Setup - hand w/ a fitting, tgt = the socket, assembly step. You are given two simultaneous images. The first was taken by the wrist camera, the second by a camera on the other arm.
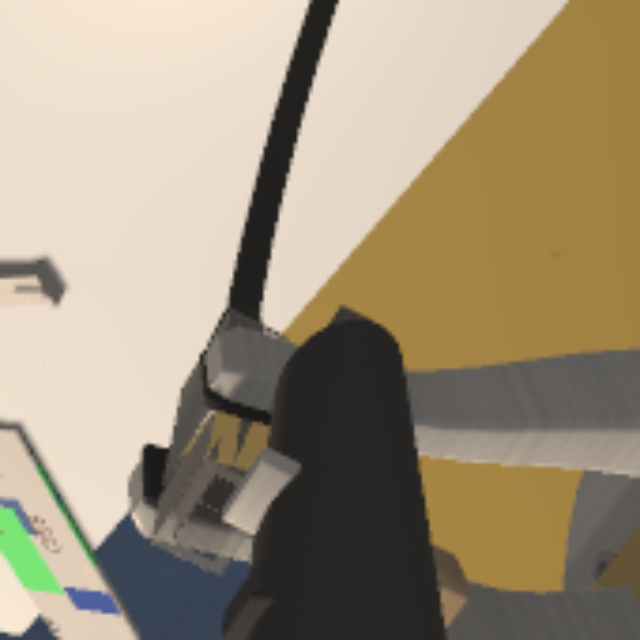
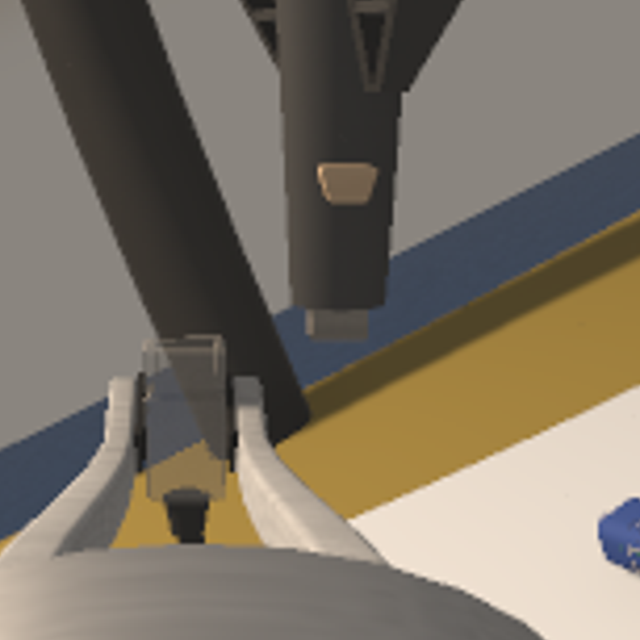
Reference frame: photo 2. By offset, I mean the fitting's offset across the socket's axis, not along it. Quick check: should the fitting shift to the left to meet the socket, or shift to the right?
It should shift to the left.
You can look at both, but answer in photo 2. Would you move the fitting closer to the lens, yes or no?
Yes
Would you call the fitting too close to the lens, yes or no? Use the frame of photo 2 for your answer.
No
